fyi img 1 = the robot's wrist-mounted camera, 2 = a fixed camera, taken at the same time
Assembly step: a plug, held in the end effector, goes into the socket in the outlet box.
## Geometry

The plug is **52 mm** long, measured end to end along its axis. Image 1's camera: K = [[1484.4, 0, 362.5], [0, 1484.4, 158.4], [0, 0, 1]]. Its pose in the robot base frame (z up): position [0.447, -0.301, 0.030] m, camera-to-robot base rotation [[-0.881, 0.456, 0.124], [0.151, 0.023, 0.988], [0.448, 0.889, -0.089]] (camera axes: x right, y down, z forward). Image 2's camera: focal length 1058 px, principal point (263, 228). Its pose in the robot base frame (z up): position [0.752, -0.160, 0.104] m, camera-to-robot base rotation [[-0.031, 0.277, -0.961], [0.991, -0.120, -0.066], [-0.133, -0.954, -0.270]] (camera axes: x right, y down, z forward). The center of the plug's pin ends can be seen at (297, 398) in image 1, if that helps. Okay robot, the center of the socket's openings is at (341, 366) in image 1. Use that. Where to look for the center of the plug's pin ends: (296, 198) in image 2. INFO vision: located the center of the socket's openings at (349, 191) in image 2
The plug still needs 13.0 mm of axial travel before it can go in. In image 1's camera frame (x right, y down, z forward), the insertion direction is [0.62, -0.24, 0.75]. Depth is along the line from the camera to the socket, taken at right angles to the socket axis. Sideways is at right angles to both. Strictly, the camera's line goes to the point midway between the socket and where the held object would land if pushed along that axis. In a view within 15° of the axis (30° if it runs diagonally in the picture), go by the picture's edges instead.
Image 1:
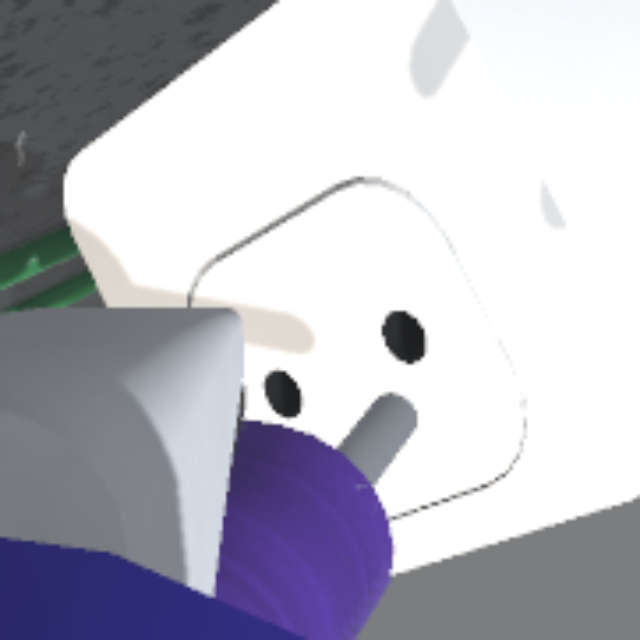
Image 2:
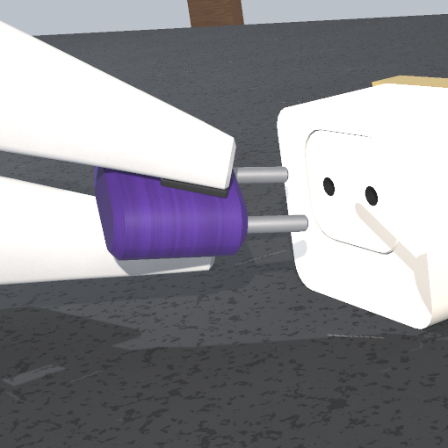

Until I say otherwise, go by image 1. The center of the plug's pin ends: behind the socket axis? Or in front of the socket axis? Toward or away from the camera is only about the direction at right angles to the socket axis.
in front
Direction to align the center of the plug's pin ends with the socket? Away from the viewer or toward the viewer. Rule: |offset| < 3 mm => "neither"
away
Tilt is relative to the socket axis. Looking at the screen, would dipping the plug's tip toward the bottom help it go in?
Yes
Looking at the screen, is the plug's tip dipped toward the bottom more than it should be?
No
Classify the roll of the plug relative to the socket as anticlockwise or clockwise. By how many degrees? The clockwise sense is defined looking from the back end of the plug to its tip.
clockwise, 33.1°
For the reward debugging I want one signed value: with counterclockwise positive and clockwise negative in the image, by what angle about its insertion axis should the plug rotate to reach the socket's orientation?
33.1°
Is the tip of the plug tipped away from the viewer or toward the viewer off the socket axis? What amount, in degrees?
away, 12.7°
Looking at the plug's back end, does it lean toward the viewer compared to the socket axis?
yes
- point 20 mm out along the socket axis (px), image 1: (200, 443)
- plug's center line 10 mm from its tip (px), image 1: (249, 451)
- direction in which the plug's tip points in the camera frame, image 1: [0.37, -0.30, 0.88]
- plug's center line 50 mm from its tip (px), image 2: (110, 202)
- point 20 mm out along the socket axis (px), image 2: (287, 209)
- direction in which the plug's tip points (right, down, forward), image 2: [0.94, -0.03, 0.33]
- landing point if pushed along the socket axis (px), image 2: (335, 186)
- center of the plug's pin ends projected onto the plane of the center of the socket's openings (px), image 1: (385, 350)
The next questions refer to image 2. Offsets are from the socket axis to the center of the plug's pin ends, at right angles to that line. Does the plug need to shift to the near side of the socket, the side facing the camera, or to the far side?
near
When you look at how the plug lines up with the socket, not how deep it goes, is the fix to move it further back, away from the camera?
No
